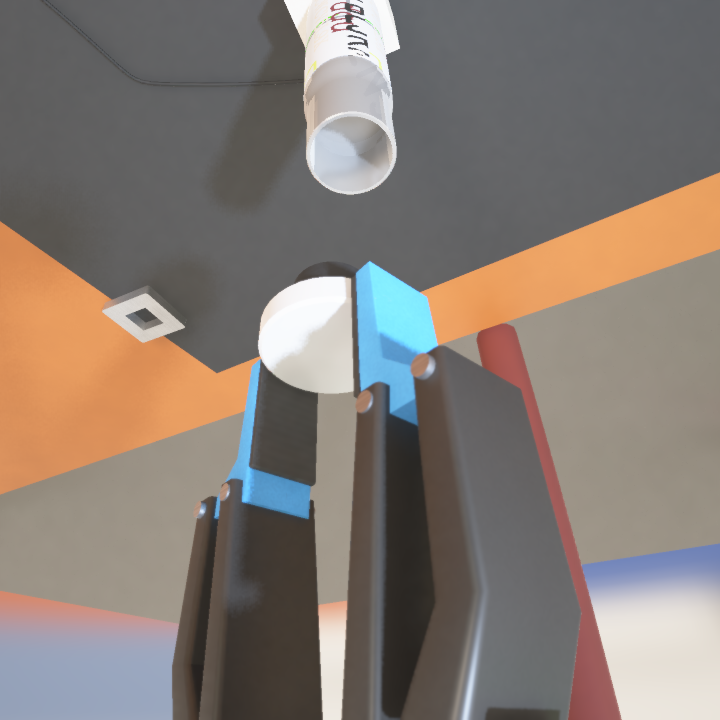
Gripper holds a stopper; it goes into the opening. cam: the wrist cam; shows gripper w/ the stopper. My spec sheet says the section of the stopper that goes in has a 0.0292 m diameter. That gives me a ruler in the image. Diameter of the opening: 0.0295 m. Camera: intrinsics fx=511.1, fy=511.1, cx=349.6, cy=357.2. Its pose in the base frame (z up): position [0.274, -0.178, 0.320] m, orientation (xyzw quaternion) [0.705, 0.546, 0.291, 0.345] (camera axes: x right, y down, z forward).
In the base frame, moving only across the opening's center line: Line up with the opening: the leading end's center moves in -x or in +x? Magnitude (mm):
-x, 8.4 mm
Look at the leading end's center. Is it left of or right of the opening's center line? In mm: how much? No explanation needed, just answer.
Left, 8.3 mm
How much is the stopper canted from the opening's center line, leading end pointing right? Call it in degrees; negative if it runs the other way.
0
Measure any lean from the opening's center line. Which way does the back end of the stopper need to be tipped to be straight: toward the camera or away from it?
The back end needs to be tipped away from the camera.
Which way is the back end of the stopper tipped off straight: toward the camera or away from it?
The back end is tipped toward the camera.
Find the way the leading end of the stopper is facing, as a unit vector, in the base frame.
[0.06, -0.01, -1.00]
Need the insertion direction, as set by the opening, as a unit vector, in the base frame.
[0.00, 0.00, -1.00]
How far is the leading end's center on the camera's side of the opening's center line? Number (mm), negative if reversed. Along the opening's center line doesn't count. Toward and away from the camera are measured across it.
-10.4
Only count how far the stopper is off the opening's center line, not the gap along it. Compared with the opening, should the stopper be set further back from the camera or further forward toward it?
Further forward
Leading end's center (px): (331, 291)
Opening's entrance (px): (351, 156)
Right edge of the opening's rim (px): (392, 155)
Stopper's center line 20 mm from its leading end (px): (332, 340)
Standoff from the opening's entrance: 55.7 mm
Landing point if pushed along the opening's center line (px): (329, 182)
